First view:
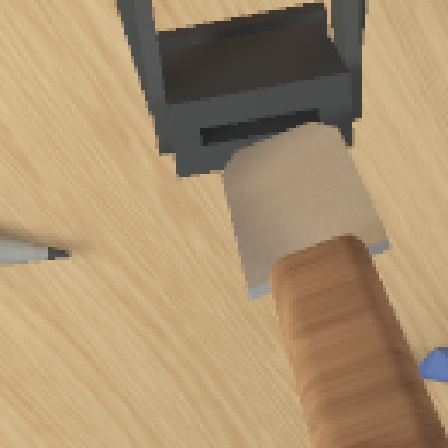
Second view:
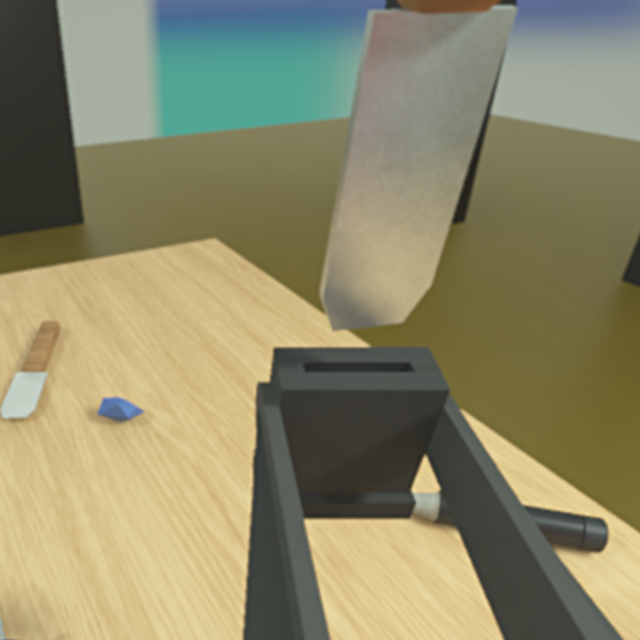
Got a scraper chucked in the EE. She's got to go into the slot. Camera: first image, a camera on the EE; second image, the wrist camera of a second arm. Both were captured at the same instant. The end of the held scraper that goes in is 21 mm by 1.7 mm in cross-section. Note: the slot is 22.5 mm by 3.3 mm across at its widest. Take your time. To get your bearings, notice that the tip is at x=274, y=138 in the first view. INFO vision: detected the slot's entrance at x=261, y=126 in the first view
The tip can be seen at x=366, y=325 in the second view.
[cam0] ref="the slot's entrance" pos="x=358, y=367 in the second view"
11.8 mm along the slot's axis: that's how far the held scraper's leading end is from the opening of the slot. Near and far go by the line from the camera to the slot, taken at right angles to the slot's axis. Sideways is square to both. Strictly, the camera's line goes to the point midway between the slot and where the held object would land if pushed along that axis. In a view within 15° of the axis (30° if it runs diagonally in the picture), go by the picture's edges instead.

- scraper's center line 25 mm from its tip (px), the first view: x=294, y=196
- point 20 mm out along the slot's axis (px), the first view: x=274, y=168
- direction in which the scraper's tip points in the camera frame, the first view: [-0.01, -0.60, 0.80]
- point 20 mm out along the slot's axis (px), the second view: x=379, y=282
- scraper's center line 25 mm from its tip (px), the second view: x=398, y=197
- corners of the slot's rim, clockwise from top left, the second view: x=302, y=362, x=410, y=362, x=415, y=372, x=304, y=372
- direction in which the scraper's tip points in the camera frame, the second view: [-0.01, 0.75, 0.66]
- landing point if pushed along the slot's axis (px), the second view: x=355, y=373
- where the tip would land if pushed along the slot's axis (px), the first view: x=266, y=115

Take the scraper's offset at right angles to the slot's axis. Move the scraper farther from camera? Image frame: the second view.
Yes

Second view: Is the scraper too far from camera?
No

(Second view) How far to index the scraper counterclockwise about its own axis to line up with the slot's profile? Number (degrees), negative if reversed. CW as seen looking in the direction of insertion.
-12.2

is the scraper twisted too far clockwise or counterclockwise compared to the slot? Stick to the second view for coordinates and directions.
counterclockwise

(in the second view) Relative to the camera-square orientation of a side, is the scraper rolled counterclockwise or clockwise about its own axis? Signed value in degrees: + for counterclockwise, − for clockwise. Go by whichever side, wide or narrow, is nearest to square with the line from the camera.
32.6

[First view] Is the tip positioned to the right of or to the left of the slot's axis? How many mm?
1.5 mm right

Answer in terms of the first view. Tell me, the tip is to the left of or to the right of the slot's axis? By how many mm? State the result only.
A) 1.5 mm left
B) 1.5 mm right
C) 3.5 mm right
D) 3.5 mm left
B
